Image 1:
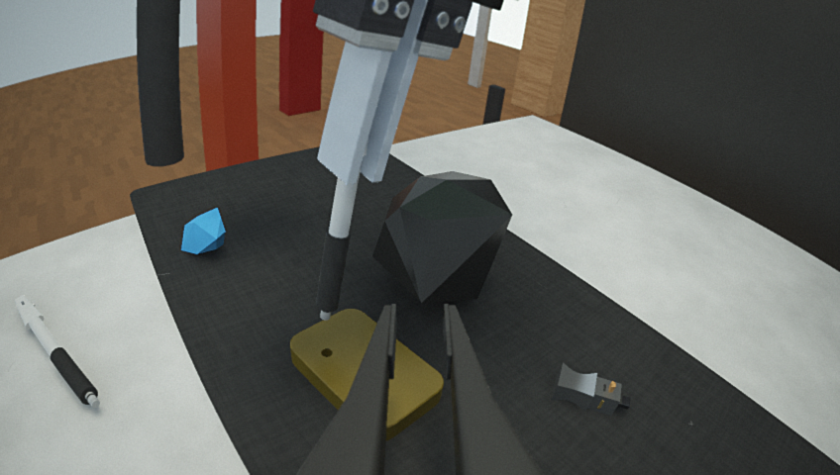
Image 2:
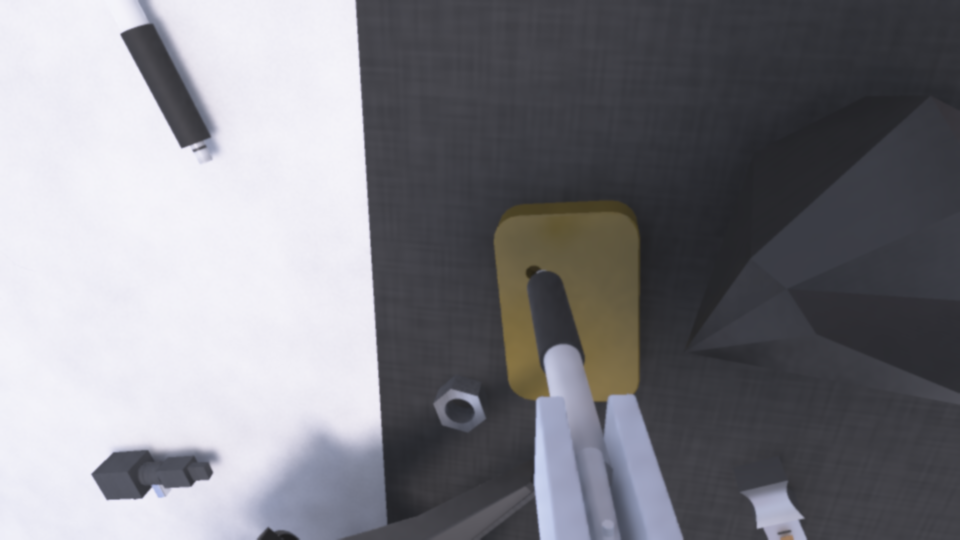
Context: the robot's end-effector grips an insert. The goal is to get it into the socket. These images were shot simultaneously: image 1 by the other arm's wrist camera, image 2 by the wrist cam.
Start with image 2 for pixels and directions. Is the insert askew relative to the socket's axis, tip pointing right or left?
left
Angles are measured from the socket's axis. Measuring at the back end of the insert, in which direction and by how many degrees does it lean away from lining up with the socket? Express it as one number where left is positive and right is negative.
-10°
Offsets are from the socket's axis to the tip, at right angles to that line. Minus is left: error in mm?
2 mm
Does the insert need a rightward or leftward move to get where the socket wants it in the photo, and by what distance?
Leftward, 2 mm
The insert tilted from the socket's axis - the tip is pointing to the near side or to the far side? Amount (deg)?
2° to the far side
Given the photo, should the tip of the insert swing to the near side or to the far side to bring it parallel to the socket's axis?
near side
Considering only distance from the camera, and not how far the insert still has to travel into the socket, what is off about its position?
It is too close to the camera
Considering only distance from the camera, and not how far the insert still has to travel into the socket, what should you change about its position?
Move it farther from the camera
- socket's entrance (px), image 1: [326, 352]
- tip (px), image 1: [325, 317]
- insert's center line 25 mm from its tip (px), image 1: [332, 267]
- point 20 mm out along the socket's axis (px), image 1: [325, 319]
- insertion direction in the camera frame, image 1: [-0.11, 0.83, 0.54]
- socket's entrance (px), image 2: [534, 273]
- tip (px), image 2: [542, 276]
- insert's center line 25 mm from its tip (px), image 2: [553, 323]
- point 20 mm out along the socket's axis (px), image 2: [527, 306]
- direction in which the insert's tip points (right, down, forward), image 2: [-0.01, -0.41, 0.91]
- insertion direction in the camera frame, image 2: [0.17, -0.43, 0.89]
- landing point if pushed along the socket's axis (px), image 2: [546, 254]
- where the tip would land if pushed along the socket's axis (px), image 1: [325, 341]
